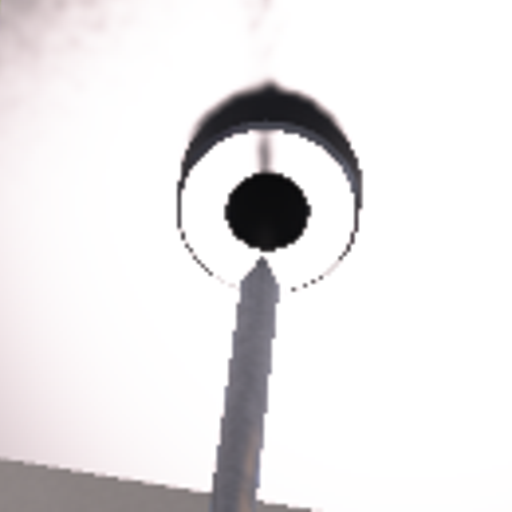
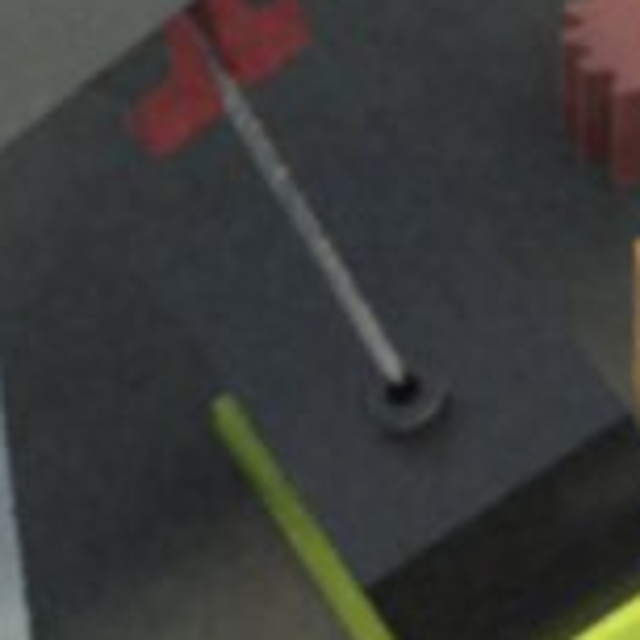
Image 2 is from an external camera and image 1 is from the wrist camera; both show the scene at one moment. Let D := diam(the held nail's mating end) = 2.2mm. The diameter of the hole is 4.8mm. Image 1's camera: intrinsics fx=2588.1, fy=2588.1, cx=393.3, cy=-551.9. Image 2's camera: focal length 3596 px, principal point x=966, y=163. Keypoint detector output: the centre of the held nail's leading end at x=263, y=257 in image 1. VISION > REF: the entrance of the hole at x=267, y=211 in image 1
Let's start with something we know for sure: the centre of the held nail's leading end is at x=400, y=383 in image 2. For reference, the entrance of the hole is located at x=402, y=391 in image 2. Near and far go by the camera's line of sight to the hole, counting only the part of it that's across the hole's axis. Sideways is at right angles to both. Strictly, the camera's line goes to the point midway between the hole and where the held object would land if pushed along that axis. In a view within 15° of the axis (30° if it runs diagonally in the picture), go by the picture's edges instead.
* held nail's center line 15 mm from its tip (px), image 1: x=244, y=409
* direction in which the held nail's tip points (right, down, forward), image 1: [0.01, -0.19, 0.98]
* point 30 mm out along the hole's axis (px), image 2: x=307, y=231
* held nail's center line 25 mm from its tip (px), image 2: x=321, y=250
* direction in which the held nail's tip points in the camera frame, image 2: [0.24, 0.63, 0.74]
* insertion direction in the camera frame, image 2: [0.24, 0.64, 0.74]
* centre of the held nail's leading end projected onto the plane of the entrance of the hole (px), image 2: x=408, y=396
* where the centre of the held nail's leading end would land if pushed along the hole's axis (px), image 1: x=266, y=233

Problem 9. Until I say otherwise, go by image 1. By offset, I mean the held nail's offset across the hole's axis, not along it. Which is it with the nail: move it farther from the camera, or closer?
Move it closer to the camera, 1.3 mm.

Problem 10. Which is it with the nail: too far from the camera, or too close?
Too far from the camera, 1.3 mm.

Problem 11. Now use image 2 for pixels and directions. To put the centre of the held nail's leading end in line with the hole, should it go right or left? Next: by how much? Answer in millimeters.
0.2 mm left
